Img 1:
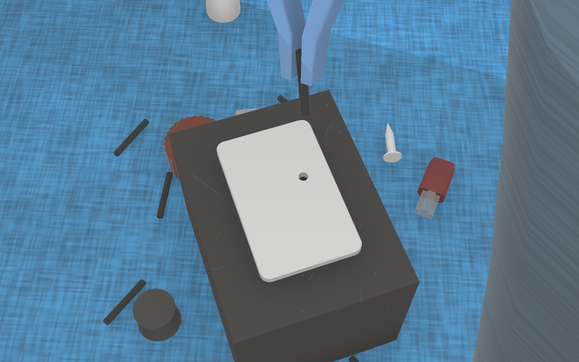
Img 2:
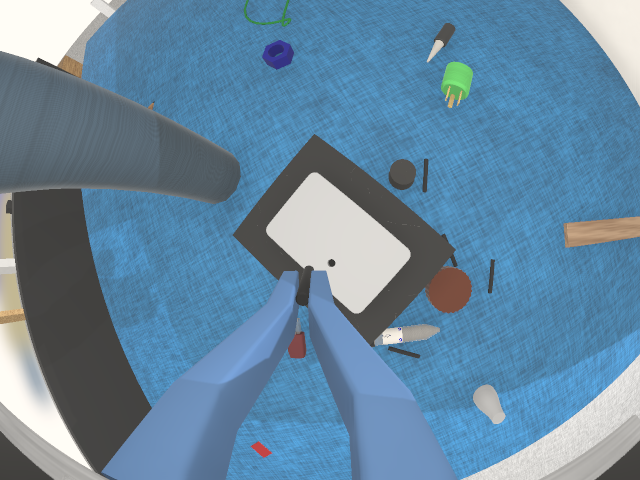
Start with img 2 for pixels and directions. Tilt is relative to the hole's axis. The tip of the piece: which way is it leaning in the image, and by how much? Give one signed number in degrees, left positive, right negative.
11.1°
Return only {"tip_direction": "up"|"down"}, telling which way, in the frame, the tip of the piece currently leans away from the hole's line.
{"tip_direction": "up"}
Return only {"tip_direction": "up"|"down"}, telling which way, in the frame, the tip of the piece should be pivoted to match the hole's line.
{"tip_direction": "down"}
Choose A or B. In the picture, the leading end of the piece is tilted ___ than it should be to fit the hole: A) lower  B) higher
B
